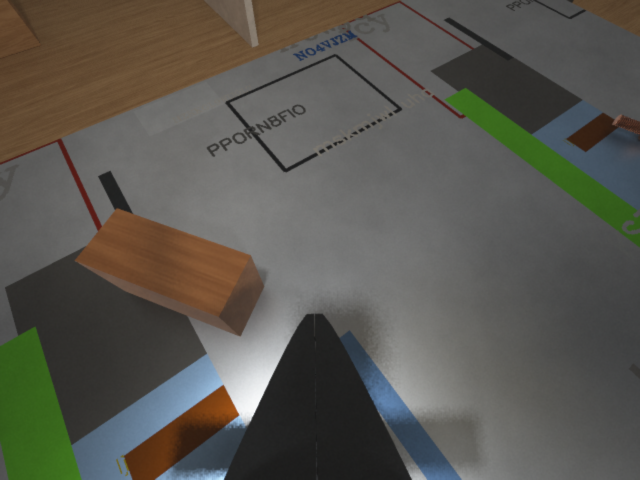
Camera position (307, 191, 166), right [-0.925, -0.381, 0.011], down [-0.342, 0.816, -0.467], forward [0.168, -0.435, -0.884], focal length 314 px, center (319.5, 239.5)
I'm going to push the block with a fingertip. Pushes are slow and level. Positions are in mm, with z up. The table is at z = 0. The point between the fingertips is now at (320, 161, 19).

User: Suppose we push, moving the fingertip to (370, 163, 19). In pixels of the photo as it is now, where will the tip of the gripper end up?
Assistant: (218, 289)

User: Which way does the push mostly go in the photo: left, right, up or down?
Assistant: left

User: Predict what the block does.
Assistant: It slides along with almost no turn.

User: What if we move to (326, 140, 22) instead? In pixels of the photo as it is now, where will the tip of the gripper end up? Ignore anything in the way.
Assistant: (319, 278)
